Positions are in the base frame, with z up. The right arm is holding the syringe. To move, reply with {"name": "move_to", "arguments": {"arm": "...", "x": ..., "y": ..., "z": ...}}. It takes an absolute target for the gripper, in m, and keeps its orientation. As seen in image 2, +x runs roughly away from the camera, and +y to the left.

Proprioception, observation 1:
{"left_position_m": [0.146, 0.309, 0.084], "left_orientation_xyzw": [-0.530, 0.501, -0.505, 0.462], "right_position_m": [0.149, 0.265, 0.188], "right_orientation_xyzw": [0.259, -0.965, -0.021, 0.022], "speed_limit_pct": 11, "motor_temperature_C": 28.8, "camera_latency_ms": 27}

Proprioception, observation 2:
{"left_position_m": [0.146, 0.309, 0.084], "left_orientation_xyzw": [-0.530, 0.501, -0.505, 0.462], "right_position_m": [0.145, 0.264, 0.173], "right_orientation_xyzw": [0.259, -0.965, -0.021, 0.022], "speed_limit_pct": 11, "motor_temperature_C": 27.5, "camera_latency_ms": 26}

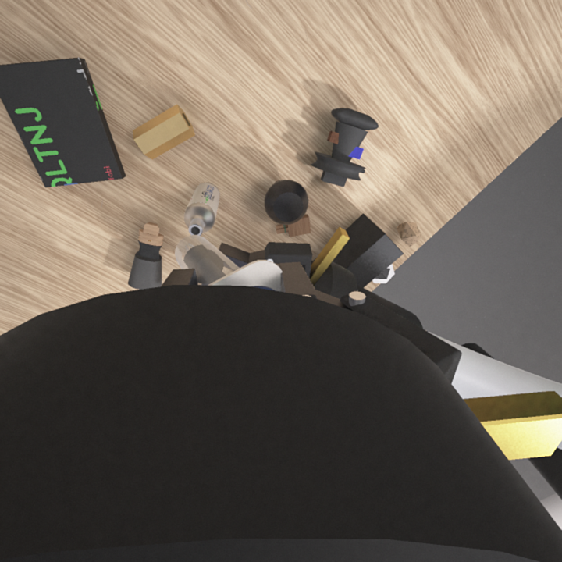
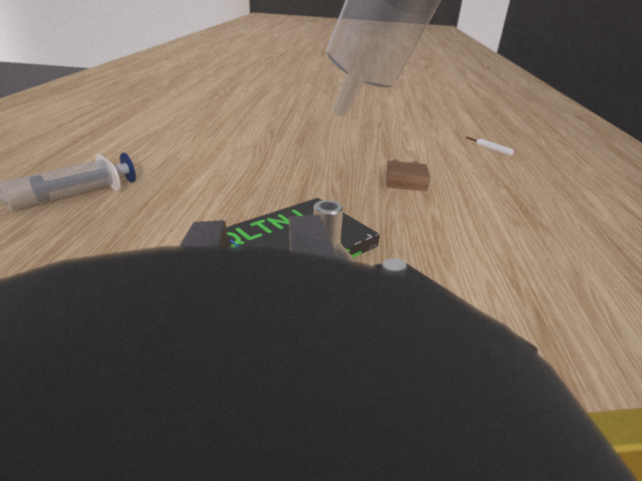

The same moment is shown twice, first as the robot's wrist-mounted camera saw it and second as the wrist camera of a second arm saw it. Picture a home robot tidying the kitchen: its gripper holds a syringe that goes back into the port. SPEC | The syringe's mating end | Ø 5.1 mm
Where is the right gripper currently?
[0.145, 0.264, 0.173]

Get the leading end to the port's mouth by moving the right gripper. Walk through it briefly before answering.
Now at [0.145, 0.264, 0.173]
Move by [-0.001, 0.002, -0.028]
x: 0.145 - 0.001 = 0.144
y: 0.264 + 0.002 = 0.266
z: 0.173 - 0.028 = 0.145
Answer: {"name": "move_to", "arguments": {"arm": "right", "x": 0.144, "y": 0.266, "z": 0.145}}

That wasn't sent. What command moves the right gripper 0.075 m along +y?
{"name": "move_to", "arguments": {"arm": "right", "x": 0.145, "y": 0.339, "z": 0.173}}
